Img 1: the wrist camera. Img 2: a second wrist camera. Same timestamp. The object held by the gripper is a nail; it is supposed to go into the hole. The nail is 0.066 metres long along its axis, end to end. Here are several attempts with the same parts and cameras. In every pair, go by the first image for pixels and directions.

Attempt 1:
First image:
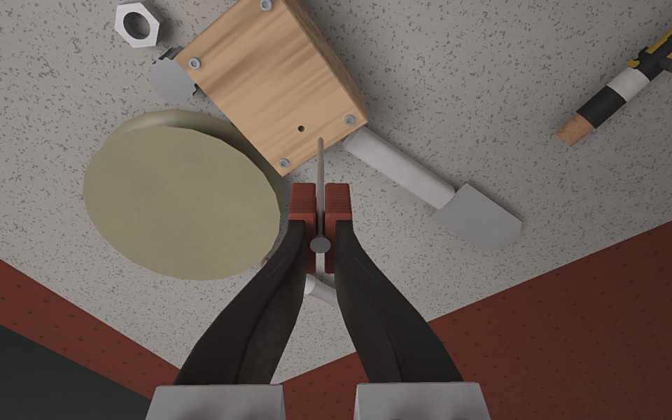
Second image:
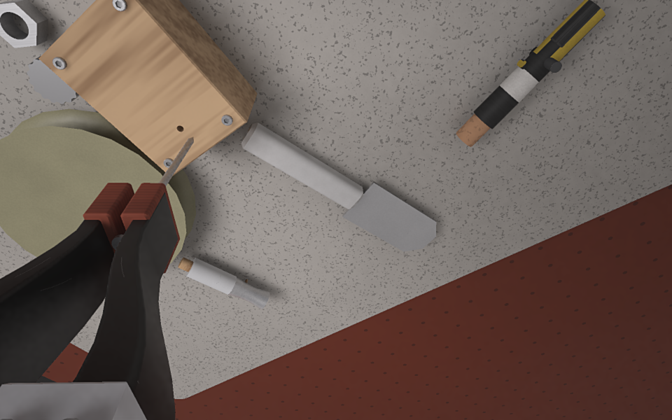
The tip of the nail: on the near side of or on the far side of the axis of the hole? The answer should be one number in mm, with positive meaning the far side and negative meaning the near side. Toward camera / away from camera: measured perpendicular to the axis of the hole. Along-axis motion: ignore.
-2

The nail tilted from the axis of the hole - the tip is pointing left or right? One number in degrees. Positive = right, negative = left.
0.1

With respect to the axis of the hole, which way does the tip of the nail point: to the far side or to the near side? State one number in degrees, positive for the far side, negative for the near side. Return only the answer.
2.6

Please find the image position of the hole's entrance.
(301, 128)

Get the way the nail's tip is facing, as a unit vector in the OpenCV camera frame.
[-0.03, -0.56, 0.83]

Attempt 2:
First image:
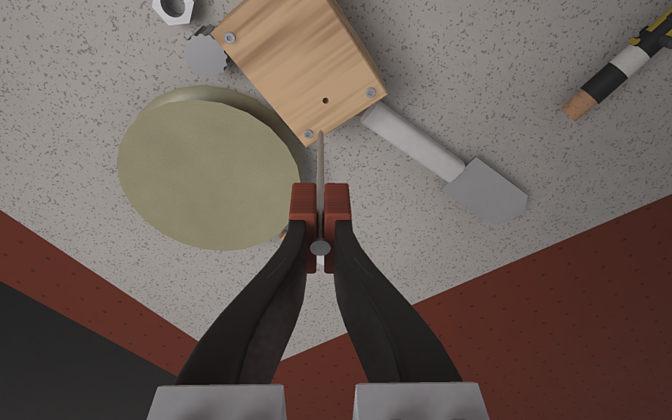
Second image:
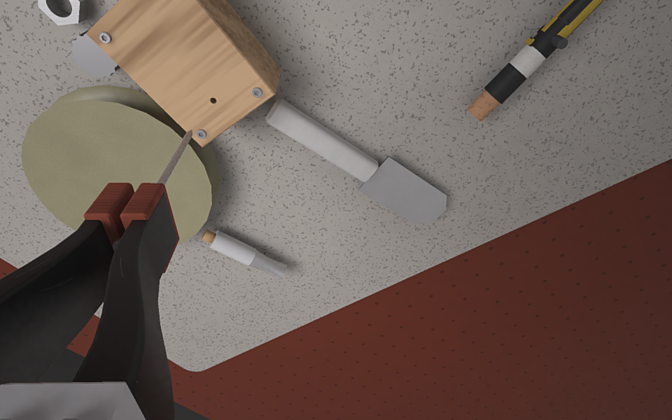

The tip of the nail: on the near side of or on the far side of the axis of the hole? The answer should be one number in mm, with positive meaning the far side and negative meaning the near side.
0

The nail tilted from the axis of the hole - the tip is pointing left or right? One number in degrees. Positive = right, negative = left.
0.0

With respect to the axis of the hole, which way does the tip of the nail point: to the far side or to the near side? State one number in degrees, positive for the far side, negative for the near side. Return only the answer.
0.0

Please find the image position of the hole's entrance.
(325, 100)

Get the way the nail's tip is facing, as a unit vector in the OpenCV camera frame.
[-0.03, -0.60, 0.80]
